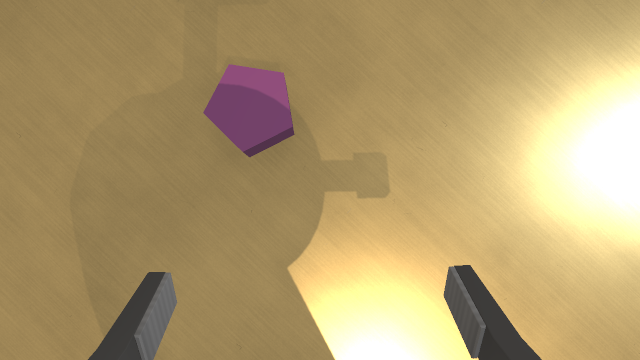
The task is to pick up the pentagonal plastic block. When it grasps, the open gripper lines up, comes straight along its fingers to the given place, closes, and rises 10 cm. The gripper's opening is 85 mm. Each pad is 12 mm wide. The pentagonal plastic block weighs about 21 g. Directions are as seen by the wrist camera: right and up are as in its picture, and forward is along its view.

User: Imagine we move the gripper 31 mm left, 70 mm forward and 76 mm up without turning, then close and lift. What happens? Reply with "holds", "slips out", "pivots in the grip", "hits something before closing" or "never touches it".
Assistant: holds

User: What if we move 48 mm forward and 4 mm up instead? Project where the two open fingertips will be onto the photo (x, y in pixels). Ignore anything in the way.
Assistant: [216, 246] and [410, 242]

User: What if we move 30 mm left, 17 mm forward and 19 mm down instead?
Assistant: [109, 325] and [347, 319]
